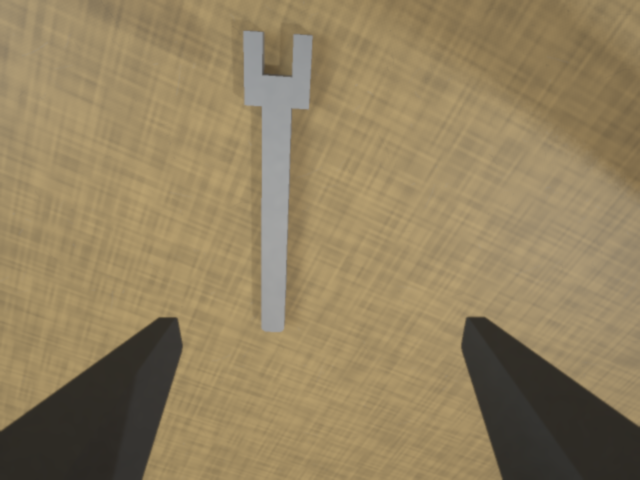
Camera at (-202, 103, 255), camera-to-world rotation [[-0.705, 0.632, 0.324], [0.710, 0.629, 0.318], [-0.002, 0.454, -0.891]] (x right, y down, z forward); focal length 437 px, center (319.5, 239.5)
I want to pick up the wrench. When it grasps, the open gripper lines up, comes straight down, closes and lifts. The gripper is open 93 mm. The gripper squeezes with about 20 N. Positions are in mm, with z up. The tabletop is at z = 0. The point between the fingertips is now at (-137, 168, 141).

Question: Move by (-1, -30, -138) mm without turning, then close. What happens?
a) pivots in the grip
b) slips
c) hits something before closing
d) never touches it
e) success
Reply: e

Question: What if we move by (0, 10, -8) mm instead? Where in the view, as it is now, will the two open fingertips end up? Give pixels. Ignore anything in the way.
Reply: (210, 333) and (474, 333)

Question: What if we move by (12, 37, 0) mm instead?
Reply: (243, 407) and (497, 407)

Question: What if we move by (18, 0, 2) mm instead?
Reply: (146, 365) and (421, 365)
